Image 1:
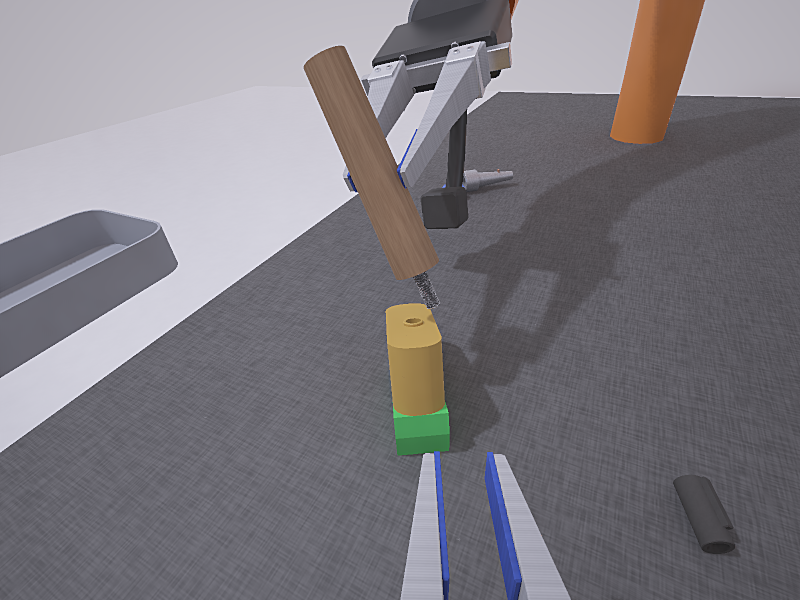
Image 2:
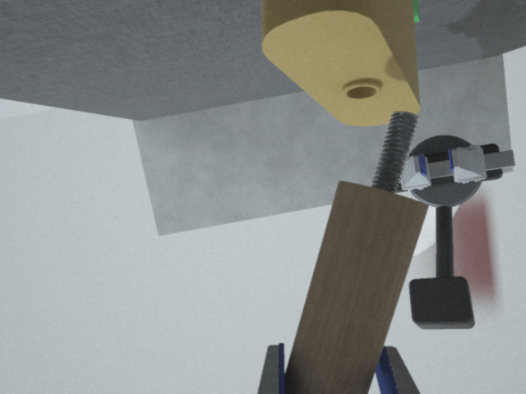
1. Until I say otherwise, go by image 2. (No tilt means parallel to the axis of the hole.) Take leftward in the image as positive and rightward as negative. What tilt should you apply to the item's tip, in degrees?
19°
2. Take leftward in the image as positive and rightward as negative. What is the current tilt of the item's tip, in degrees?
-19°
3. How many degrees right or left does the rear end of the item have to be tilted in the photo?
19° right.
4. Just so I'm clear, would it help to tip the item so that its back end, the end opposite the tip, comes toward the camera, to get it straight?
Yes
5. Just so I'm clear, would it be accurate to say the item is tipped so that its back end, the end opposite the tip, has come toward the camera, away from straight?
No
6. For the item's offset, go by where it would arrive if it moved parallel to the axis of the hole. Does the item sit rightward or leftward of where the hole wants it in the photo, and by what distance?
Rightward, 11.8 mm
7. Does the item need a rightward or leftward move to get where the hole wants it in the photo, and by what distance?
Leftward, 11.8 mm
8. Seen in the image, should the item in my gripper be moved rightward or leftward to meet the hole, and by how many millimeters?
Leftward, 11.8 mm
